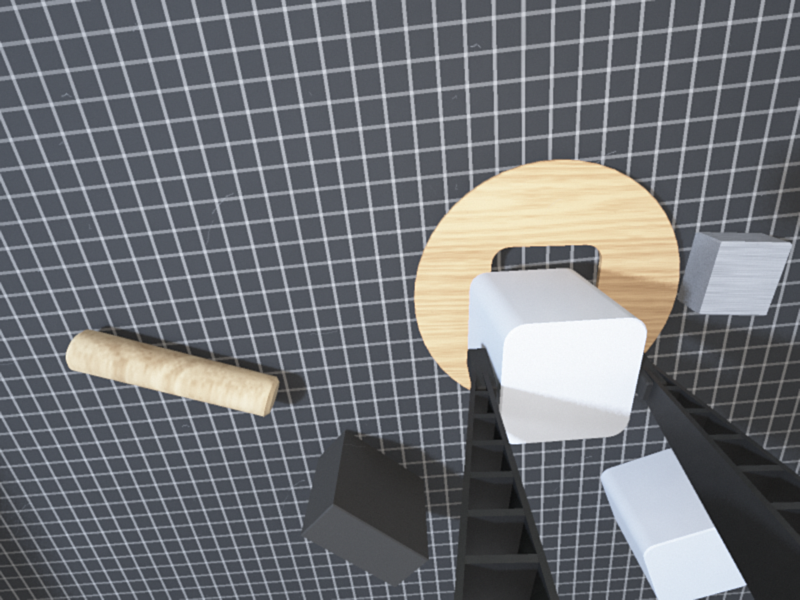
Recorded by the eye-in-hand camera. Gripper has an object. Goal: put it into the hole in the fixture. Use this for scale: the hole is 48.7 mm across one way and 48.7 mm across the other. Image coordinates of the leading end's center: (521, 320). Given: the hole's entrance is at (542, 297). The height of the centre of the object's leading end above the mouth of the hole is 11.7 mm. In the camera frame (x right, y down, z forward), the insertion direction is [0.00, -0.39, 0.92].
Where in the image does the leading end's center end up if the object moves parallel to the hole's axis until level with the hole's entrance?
(514, 309)

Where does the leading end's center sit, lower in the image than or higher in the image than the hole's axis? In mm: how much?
lower, 6.0 mm

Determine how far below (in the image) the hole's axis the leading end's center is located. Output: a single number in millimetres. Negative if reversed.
+6.0

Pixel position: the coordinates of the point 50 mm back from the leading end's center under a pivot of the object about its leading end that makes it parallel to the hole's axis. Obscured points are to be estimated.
(559, 385)

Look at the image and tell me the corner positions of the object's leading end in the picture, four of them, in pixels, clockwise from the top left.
(471, 274), (578, 268), (566, 362), (468, 369)

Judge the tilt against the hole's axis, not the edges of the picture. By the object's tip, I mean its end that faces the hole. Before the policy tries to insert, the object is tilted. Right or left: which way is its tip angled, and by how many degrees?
Left, 4 degrees

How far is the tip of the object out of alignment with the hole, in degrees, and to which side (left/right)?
4 degrees, left

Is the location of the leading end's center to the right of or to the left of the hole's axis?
left
